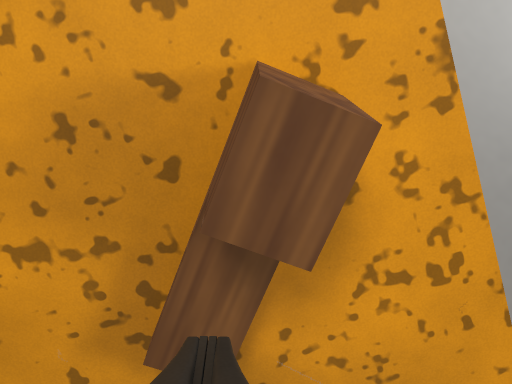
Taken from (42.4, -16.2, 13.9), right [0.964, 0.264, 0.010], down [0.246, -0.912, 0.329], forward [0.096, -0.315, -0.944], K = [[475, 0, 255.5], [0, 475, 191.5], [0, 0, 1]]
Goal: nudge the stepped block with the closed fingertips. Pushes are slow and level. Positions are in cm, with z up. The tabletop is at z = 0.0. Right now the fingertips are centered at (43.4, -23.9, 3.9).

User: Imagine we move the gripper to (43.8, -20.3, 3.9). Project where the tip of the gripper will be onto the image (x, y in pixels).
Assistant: (260, 226)

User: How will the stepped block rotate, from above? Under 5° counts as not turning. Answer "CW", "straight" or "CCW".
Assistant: straight

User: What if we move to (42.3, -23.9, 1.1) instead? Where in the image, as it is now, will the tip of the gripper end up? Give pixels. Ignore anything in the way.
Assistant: (178, 284)

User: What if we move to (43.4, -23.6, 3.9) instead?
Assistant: (211, 341)
